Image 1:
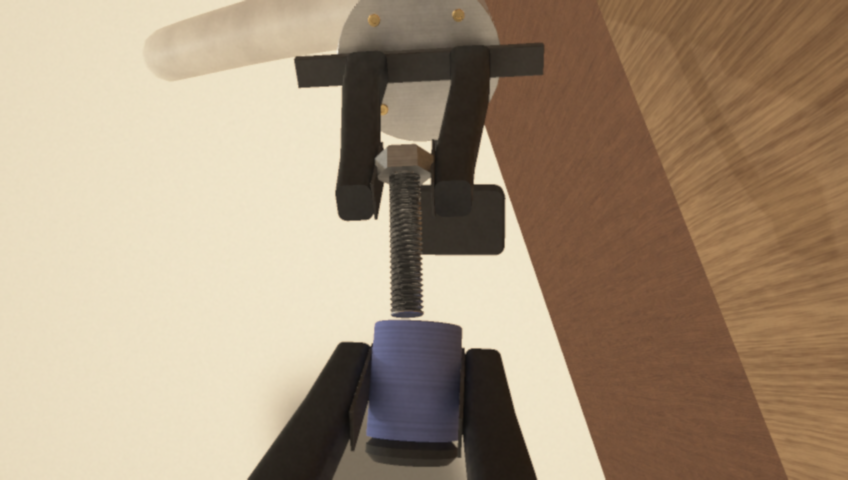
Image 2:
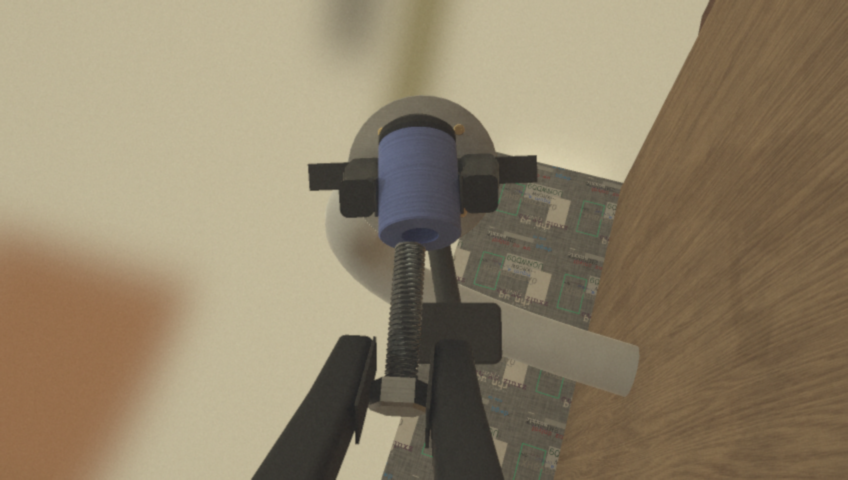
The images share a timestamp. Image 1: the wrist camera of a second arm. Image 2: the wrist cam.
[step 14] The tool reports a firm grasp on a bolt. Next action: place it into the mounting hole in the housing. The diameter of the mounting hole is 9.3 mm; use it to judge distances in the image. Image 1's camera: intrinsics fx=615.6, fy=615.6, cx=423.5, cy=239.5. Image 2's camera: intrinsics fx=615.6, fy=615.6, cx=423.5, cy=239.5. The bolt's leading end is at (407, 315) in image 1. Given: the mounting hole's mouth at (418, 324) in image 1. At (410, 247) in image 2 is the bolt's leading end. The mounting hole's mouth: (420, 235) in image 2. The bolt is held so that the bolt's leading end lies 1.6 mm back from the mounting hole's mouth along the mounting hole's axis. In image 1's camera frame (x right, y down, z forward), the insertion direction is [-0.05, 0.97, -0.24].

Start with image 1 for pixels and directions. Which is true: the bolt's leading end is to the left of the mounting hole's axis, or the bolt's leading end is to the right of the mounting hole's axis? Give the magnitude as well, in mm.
Left, 2.8 mm
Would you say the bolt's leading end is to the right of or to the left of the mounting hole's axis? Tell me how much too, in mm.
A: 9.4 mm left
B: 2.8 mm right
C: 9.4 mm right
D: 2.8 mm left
D
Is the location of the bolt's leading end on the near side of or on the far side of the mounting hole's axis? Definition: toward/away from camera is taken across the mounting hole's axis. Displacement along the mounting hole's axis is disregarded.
Near side
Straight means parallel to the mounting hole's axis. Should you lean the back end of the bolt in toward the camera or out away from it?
toward
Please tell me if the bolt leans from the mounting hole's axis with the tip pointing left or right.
Right
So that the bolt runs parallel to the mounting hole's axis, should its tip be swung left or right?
Left
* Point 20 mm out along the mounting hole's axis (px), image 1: (423, 241)
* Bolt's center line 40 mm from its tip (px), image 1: (404, 155)
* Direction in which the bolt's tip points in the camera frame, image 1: [0.03, 0.96, -0.29]
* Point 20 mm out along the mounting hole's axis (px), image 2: (422, 313)
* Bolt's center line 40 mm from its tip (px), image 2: (398, 409)
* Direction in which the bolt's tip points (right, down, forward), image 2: [0.06, -0.89, 0.45]
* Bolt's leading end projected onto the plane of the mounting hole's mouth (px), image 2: (410, 241)
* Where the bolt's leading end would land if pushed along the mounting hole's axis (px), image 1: (406, 322)
